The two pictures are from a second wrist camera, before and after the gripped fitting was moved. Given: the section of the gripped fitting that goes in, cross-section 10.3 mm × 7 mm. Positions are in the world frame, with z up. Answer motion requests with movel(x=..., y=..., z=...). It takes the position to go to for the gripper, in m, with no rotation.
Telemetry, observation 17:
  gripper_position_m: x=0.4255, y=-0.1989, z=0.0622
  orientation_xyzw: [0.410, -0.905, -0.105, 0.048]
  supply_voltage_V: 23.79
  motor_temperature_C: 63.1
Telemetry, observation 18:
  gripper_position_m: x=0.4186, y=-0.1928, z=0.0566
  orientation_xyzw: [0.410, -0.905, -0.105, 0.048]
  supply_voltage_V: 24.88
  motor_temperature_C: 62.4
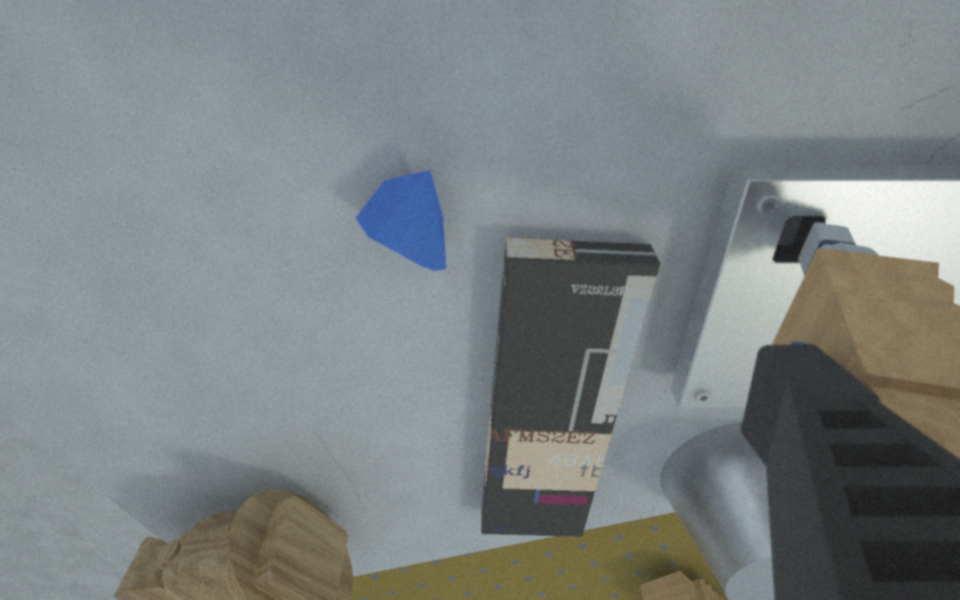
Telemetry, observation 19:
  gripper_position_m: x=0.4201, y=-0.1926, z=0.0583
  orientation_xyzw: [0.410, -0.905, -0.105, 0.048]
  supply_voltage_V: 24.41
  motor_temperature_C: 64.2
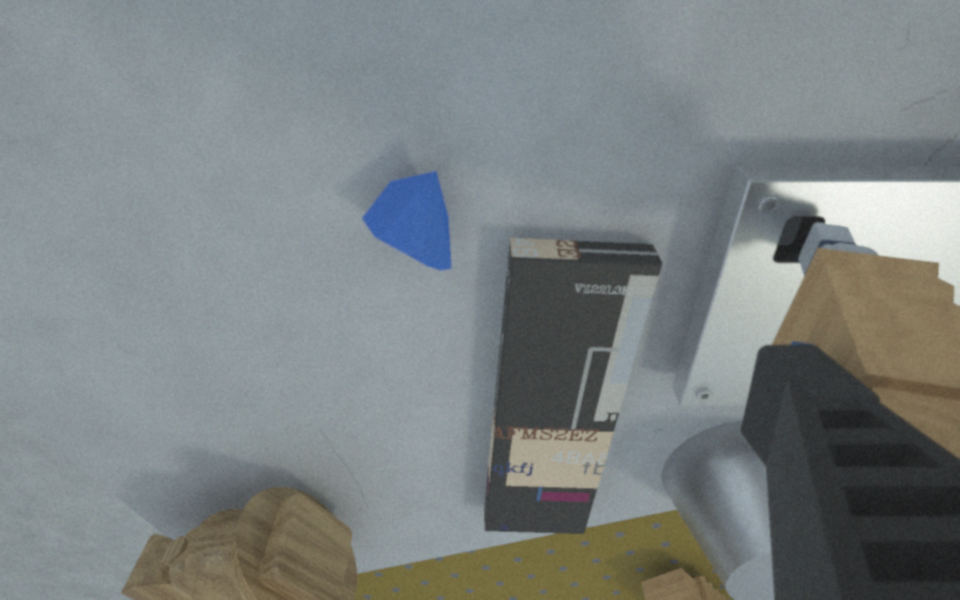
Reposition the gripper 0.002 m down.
movel(x=0.4201, y=-0.1926, z=0.0563)

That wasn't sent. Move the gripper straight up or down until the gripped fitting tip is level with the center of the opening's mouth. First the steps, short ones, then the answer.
Now at x=0.4201, y=-0.1926, z=0.0583
Move by x=0.0000, y=0.0000, z=-0.0035
x: 0.4201 + 0.0000 = 0.4201
y: -0.1926 + 0.0000 = -0.1926
z: 0.0583 - 0.0035 = 0.0548
Answer: movel(x=0.4201, y=-0.1926, z=0.0548)

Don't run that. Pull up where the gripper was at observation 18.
x=0.4186, y=-0.1928, z=0.0566
